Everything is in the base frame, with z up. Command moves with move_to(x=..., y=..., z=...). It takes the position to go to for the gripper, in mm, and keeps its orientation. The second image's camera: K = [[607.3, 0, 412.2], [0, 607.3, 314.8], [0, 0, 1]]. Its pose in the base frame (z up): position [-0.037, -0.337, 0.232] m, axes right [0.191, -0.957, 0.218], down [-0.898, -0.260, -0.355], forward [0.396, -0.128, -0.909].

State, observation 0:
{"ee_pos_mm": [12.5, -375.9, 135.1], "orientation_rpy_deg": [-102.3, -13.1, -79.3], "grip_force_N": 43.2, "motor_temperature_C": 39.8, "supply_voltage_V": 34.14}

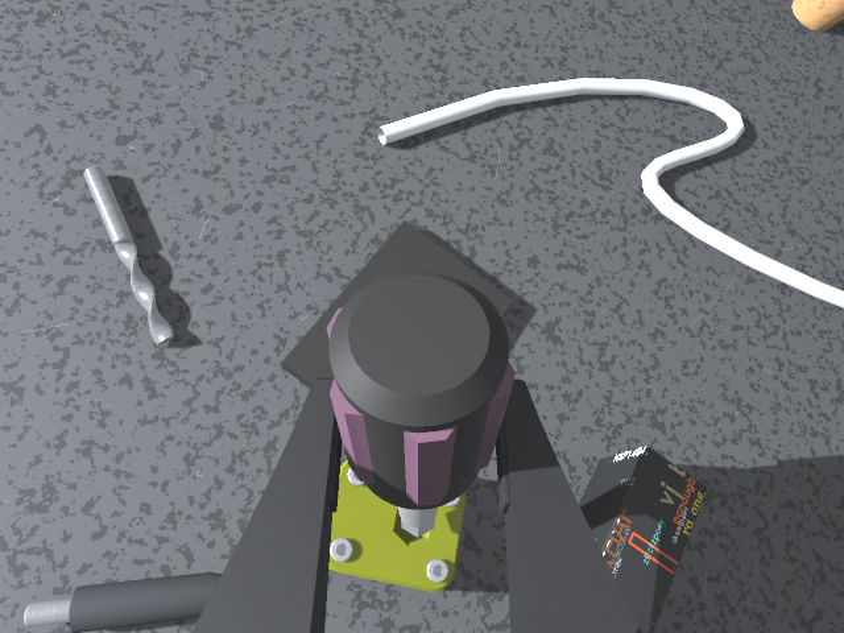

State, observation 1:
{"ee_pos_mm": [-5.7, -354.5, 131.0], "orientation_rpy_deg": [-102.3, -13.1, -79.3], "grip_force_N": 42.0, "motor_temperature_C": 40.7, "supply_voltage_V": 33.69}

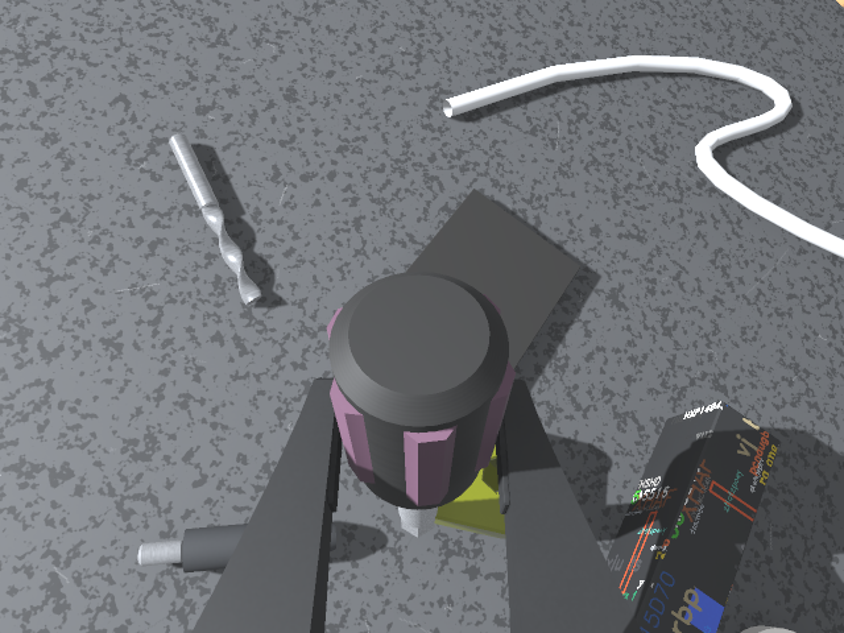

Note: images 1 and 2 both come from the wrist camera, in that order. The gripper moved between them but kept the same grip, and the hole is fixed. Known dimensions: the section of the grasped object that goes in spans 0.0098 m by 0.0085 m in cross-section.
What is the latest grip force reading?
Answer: 42.0 N

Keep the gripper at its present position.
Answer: move_to(x=-5.7, y=-354.5, z=131.0)
